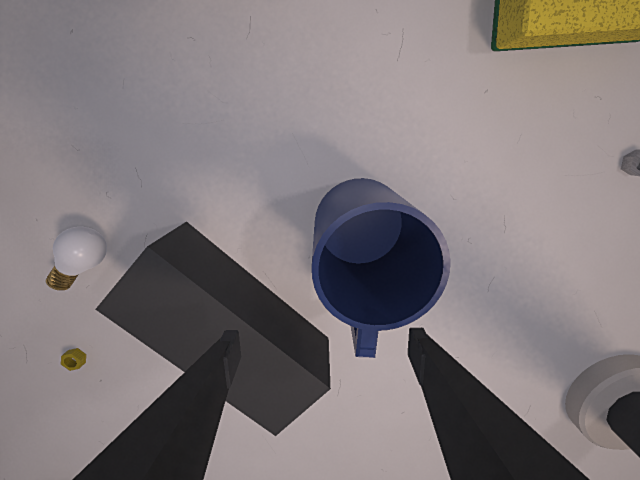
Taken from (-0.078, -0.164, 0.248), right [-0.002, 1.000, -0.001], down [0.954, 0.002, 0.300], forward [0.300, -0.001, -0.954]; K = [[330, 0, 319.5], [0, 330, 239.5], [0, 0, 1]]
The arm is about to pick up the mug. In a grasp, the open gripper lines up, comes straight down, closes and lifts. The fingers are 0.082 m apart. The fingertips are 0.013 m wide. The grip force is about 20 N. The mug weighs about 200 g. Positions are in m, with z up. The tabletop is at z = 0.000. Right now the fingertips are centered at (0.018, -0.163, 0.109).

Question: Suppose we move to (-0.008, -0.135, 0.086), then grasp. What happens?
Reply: It's held firmly, and lifts cleanly.
